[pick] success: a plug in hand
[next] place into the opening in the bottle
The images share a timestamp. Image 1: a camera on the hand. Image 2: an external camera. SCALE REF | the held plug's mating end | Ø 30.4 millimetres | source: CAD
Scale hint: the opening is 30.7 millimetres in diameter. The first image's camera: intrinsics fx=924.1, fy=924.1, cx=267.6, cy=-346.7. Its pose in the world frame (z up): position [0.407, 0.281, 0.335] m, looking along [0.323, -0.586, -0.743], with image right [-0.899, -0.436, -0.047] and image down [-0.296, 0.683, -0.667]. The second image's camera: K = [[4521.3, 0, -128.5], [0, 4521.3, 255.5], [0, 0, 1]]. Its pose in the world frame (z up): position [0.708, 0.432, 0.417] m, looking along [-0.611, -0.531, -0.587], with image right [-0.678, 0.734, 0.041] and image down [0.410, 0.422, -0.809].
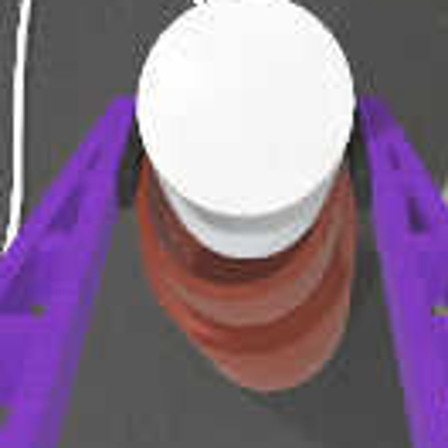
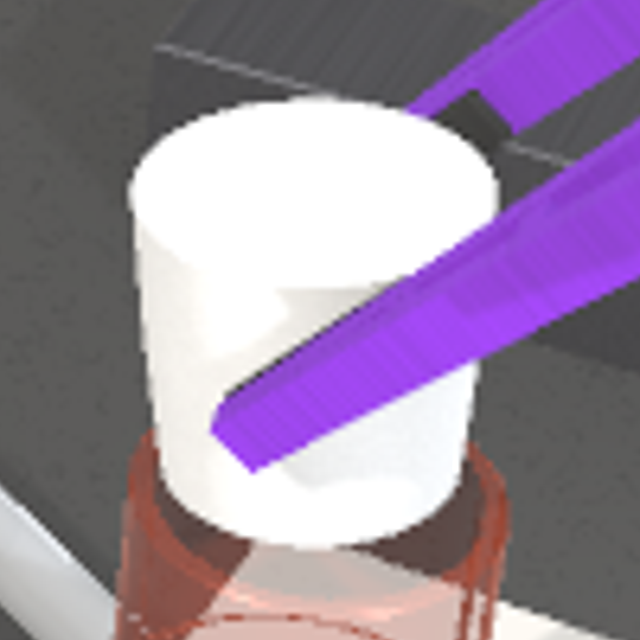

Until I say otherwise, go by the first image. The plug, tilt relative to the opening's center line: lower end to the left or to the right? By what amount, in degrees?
Left, 3°
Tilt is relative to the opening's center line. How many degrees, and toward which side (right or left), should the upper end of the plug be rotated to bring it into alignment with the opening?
3° to the left
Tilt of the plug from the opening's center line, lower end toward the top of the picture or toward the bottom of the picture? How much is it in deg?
Down, 6°
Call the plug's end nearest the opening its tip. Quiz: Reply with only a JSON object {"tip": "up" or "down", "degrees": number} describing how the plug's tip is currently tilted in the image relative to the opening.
{"tip": "down", "degrees": 6}
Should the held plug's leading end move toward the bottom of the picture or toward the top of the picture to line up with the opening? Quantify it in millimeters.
Down, 1.5 mm
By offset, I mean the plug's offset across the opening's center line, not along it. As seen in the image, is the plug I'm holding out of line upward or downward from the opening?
upward
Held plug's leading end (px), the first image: [248, 165]
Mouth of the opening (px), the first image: [235, 177]
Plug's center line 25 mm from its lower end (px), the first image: [246, 104]
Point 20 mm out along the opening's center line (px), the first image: [226, 145]
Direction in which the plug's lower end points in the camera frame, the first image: [0.00, 0.74, 0.67]
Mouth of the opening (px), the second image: [319, 491]
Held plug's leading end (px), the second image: [310, 459]
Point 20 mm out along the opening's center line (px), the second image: [341, 316]
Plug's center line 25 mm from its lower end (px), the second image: [313, 227]
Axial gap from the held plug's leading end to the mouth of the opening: 1.6 mm
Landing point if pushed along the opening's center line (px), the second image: [308, 473]
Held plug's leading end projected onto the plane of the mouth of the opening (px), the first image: [249, 167]
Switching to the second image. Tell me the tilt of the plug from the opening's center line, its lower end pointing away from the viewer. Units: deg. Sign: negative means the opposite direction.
-3
